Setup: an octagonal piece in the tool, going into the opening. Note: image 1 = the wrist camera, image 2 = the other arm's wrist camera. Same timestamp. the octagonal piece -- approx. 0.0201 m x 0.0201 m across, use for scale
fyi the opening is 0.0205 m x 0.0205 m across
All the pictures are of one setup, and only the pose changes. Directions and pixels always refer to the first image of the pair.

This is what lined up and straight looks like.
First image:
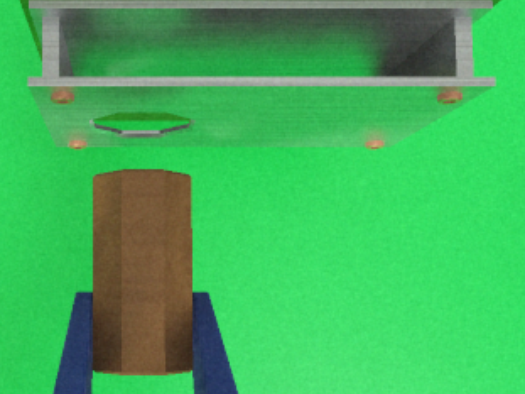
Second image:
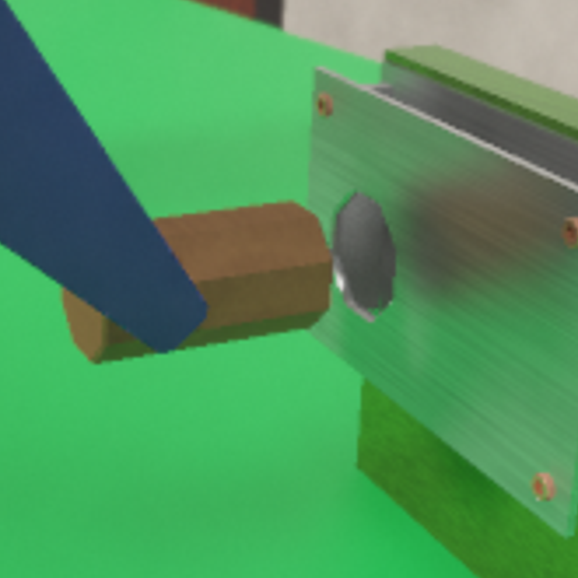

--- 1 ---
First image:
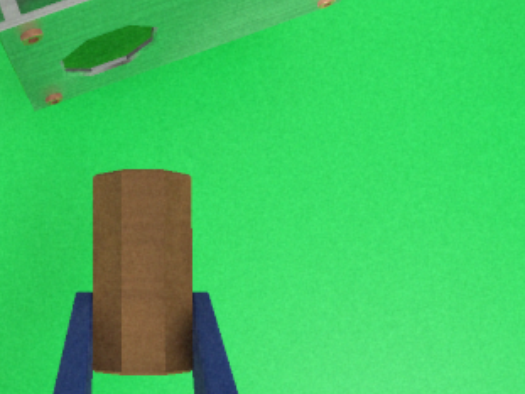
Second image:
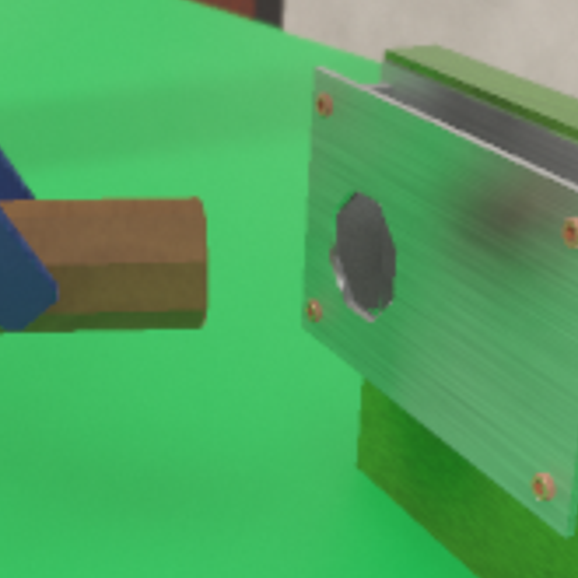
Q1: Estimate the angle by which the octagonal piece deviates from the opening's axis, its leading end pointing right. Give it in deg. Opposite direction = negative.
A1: 20

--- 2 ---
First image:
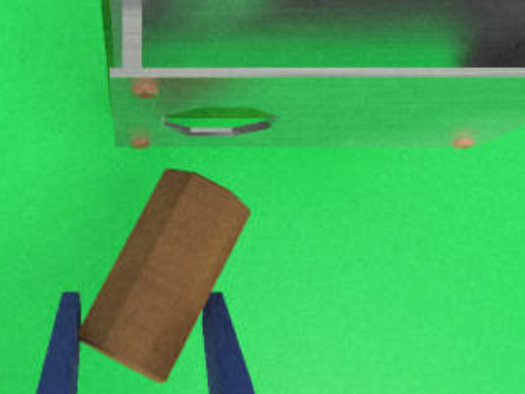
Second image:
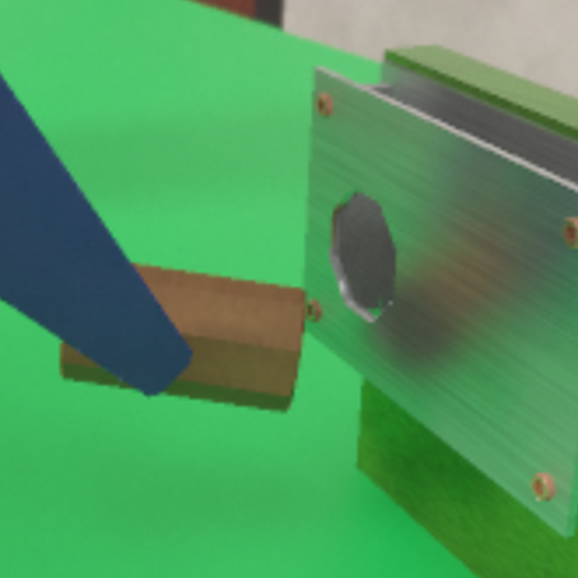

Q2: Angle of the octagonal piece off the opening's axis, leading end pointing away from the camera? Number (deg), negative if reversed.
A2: 11

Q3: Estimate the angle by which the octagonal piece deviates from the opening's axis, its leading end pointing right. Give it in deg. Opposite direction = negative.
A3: 27

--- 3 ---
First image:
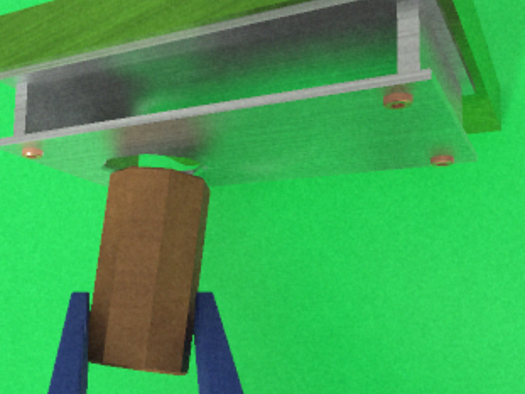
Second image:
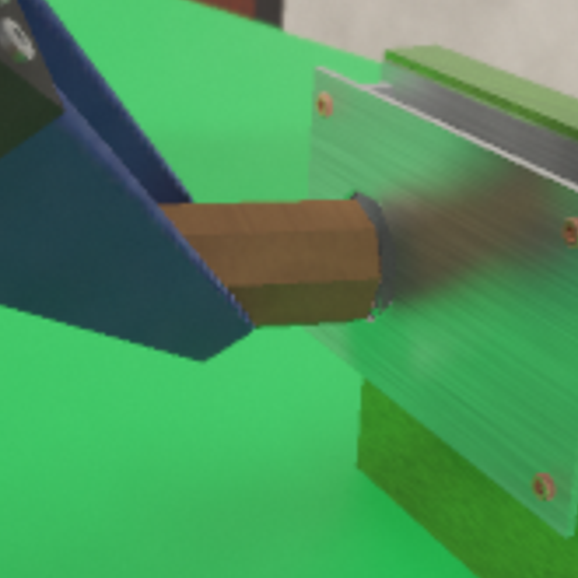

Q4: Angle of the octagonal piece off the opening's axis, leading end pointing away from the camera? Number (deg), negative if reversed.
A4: 1

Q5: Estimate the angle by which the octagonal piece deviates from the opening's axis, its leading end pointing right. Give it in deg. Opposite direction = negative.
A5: 6
